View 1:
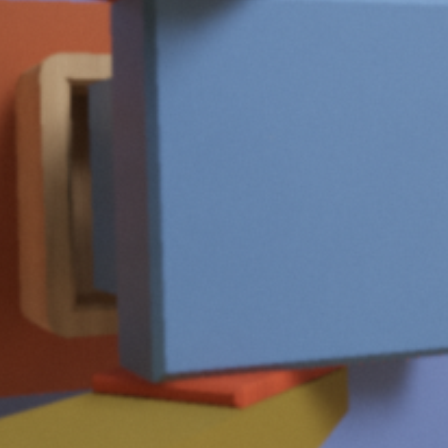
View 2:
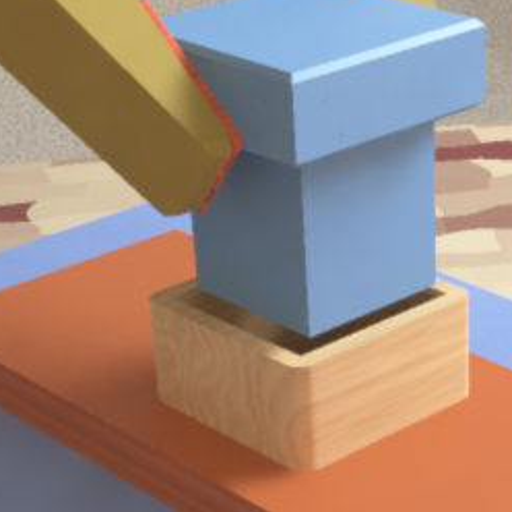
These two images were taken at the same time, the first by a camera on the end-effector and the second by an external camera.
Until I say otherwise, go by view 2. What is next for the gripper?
Move the held peg 1 mm to the left. Then slide it straight in.
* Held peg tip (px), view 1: (185, 183)
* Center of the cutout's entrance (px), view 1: (177, 191)
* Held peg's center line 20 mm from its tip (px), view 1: (243, 181)
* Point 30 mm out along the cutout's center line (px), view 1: (268, 189)
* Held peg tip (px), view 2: (316, 286)
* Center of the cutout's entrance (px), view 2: (308, 295)
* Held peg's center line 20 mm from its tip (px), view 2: (310, 164)
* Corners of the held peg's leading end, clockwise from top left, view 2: (197, 287), (322, 240), (435, 284), (309, 337)
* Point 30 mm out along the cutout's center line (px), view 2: (300, 111)
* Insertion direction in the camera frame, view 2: [0.02, 0.86, 0.51]
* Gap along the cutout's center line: 1 mm
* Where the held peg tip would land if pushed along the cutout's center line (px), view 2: (316, 294)
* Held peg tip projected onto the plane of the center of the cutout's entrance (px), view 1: (182, 183)
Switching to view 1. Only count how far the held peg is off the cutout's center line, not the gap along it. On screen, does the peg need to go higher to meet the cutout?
No
